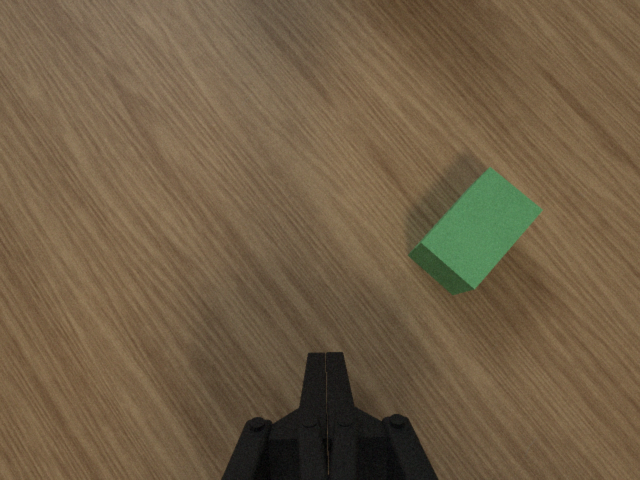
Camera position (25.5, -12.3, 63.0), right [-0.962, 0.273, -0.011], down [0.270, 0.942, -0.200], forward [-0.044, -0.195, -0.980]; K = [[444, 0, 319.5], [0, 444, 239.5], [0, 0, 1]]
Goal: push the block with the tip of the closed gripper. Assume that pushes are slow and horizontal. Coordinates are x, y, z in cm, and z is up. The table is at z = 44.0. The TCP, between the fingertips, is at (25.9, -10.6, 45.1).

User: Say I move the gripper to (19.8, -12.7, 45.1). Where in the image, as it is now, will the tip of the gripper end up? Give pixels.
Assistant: (457, 281)

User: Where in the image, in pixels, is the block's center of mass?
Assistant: (470, 234)

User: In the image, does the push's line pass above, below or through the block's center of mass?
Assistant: Below it

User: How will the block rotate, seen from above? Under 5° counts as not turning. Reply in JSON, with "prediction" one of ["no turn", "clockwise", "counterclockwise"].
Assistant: {"prediction": "counterclockwise"}

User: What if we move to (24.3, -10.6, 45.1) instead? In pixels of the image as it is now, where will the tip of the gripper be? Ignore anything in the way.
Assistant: (365, 364)

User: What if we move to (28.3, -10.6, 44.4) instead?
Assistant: (267, 390)
